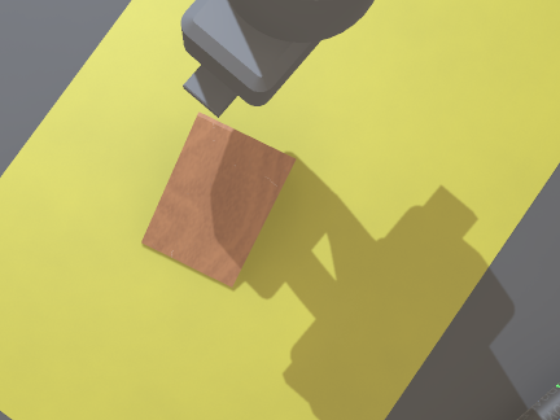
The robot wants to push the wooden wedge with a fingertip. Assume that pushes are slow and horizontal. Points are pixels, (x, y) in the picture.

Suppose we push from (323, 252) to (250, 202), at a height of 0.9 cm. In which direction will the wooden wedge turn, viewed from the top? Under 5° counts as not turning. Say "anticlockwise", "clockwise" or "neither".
neither
